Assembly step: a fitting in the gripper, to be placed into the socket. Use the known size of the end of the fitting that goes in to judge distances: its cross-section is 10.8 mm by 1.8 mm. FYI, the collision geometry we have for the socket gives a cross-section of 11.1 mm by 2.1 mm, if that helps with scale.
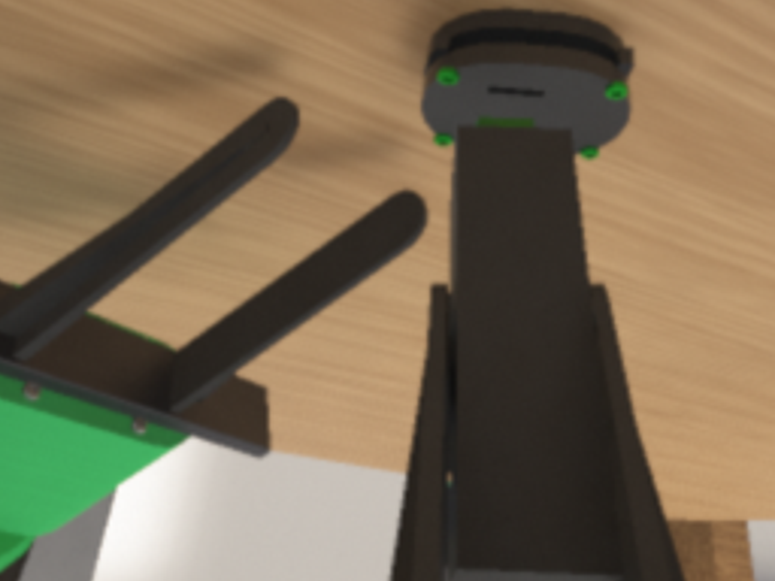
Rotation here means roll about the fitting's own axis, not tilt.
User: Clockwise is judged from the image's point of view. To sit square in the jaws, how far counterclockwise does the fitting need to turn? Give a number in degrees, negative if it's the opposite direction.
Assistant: 5
